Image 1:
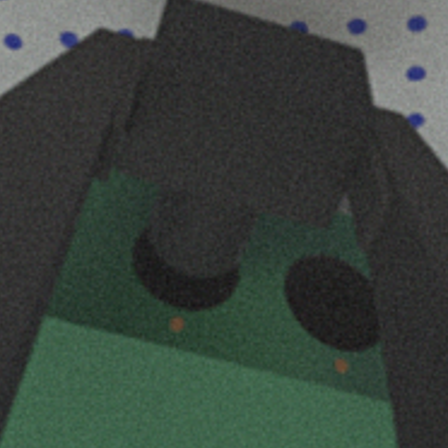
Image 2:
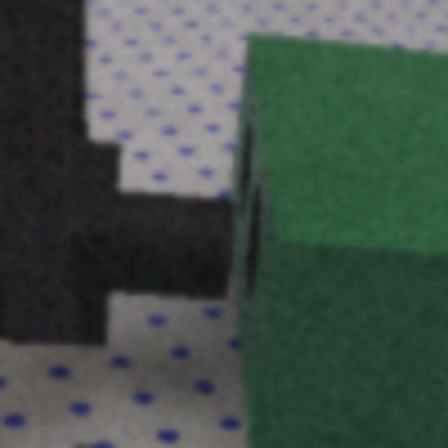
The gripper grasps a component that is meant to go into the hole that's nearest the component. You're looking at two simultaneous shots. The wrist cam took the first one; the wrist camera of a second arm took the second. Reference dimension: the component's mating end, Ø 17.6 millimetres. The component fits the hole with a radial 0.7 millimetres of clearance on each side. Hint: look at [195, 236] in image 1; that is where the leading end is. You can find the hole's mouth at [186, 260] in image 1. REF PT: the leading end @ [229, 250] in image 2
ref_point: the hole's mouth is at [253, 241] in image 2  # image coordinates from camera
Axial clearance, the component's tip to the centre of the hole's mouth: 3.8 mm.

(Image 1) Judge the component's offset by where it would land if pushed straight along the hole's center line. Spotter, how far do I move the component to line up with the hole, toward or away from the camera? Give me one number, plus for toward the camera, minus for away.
+2.2 mm

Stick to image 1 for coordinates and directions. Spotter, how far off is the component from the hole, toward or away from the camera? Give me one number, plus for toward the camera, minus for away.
-2.2 mm

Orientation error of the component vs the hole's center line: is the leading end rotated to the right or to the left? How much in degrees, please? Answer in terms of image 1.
Left, 0.4 degrees

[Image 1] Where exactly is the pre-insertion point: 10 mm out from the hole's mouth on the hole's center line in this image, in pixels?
[202, 220]

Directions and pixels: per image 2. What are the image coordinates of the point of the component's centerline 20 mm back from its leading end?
[111, 240]

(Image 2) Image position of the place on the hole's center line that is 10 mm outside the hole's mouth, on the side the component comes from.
[194, 237]

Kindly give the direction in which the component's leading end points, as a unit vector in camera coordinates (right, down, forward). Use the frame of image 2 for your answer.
[0.98, 0.08, 0.17]

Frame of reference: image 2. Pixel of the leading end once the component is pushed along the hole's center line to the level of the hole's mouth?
[252, 251]

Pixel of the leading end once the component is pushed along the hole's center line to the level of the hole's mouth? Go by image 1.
[190, 251]
